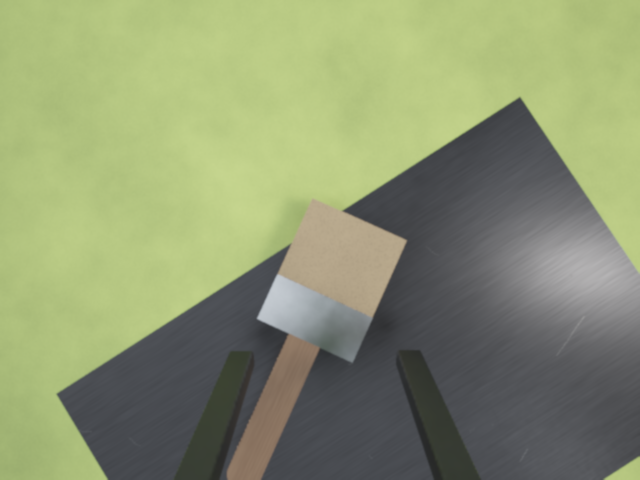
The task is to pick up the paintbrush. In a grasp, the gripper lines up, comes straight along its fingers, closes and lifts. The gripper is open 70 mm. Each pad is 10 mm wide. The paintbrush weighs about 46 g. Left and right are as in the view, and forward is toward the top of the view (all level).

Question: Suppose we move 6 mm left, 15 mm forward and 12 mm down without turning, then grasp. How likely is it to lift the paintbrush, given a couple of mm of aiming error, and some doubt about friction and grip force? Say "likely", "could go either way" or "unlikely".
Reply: could go either way
